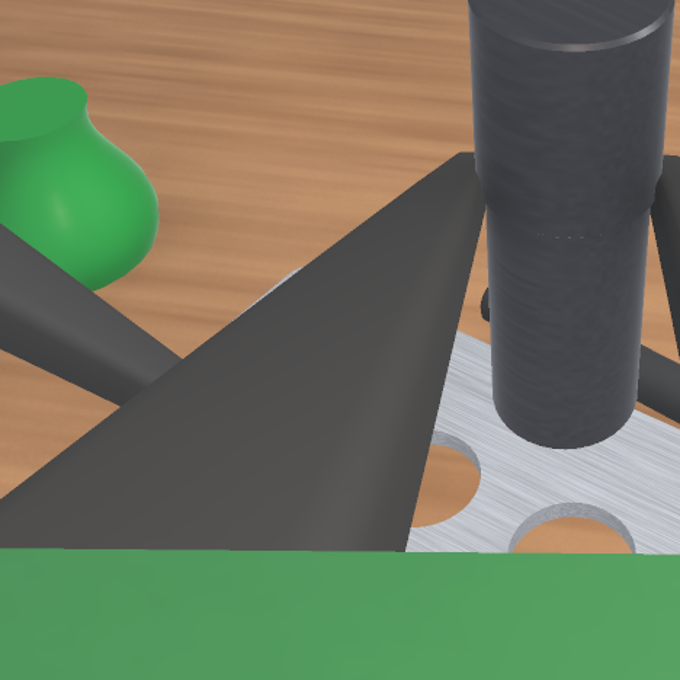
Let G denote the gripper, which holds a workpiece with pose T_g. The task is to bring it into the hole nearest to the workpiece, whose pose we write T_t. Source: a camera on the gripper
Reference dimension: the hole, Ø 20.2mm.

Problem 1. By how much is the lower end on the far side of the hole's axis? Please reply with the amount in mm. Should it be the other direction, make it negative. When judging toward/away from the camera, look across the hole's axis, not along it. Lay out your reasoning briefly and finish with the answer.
Lower end at (564, 396), hole at (571, 555)
Gap along the axis ≈ 38.6 mm
Pushed straight in, it lands at (567, 572)
Its miss has a component of 17.5 px towards the camera
Scale that way ≈ 5.53 px/mm
Offset = 17.5 / 5.53 = 3.2 mm
Final answer: -3.2
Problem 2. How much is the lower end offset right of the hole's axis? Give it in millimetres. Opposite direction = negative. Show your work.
Lower end at (564, 396), hole at (571, 555)
Gap along the axis ≈ 38.6 mm
Pushed straight in, it lands at (567, 572)
Its miss has a component of 4.7 px left
Scale that way ≈ 6.45 px/mm
Offset = 4.7 / 6.45 = 0.7 mm
Final answer: -0.7
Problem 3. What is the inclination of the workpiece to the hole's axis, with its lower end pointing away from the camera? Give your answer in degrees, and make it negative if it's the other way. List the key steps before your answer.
If it were straight, the workpiece would be seen about 43° from end-on
It's seen about 40° from end-on
Its rear end leans 43 - 40 = 3° towards the camera, so its lower end points away from the camera
Final answer: 3
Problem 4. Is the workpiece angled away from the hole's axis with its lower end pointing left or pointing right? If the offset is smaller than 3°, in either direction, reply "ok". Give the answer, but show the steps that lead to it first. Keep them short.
Lower end at (564, 396)
50 mm back along its center line: (569, 105)
If it were straight, that would be at (560, 89)
The difference has a component of 9.0 px right
At about 8.83 px/mm, that's 9.0 / 8.83 = 1.0 mm
Its rear end leans asin(1.0 / 50) = 1° that way, so its lower end points left
Final answer: ok
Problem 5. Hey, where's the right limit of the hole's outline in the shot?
(636, 553)
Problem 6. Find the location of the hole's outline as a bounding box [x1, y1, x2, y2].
[507, 502, 635, 612]
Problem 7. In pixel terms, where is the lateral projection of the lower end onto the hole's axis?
(569, 379)
